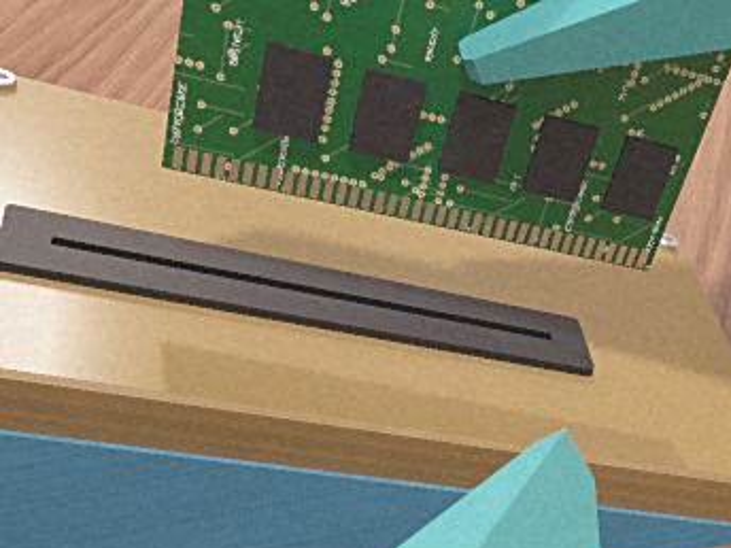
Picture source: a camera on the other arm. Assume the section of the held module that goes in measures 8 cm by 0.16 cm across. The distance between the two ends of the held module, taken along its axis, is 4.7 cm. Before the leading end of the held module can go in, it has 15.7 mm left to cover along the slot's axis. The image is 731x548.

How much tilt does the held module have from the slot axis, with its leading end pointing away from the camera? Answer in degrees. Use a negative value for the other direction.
-1
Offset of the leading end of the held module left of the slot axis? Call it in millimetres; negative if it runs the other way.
-12
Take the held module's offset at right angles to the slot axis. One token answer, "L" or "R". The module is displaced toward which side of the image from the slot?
R
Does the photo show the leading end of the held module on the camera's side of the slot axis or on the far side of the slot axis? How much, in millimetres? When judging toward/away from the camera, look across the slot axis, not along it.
Far side, 5 mm
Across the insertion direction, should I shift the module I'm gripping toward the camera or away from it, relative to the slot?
I should shift it toward the camera.
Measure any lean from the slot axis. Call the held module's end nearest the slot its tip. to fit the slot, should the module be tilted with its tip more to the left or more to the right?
left
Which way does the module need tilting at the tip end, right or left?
Left
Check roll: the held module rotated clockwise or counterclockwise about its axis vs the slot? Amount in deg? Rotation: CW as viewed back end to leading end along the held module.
Clockwise, 1 deg
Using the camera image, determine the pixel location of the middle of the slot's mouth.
(324,293)
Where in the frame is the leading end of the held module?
(425,222)
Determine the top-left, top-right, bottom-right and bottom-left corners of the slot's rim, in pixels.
(60,237), (544,332), (546,339), (59,246)
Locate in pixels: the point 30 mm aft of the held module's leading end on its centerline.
(473,47)
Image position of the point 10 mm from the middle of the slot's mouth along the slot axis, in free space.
(338,241)
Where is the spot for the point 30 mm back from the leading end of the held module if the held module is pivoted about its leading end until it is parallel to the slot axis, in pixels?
(478,50)
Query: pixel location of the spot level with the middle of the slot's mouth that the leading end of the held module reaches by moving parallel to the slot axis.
(400,300)
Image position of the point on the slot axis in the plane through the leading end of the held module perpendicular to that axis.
(346,211)
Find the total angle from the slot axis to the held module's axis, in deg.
2 deg
